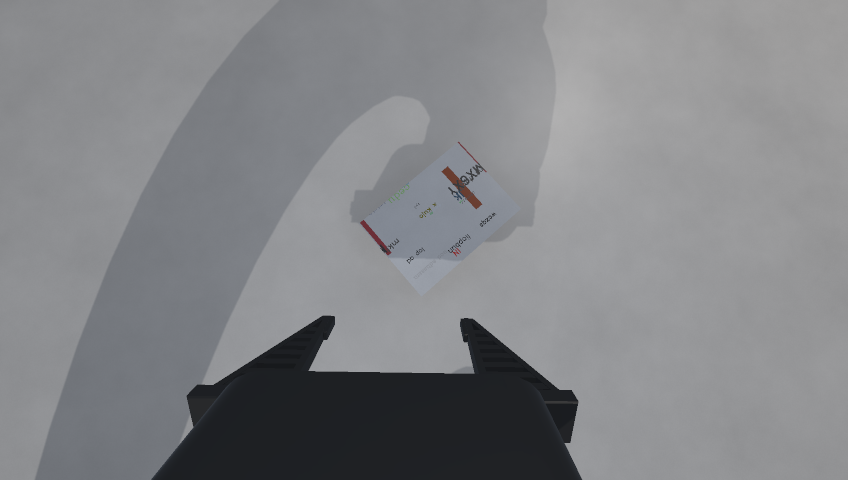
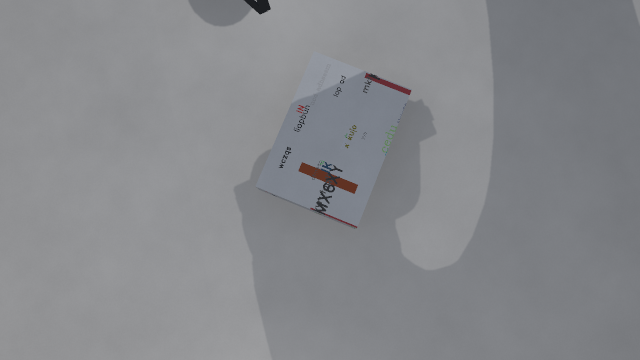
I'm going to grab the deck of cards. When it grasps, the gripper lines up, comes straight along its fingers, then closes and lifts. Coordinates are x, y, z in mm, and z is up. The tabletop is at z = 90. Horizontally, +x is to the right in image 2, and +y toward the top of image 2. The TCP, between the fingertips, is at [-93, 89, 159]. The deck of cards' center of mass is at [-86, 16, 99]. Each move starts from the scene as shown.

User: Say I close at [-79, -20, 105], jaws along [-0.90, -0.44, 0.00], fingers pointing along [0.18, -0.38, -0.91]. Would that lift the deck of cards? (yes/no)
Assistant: no

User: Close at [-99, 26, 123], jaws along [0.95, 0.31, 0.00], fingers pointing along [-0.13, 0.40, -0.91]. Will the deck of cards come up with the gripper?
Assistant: No.

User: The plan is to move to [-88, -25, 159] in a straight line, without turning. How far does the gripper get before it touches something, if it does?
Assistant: All the way

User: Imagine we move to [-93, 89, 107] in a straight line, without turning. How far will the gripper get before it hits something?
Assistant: All the way
